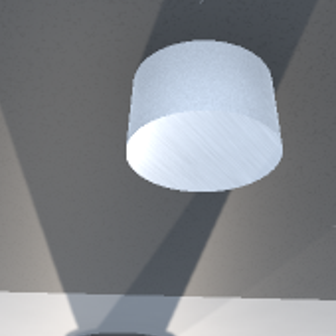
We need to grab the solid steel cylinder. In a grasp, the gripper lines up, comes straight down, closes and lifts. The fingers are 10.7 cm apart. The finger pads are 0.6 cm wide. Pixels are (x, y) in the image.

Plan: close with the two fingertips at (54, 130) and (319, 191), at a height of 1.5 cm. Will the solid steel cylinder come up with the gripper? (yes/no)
no
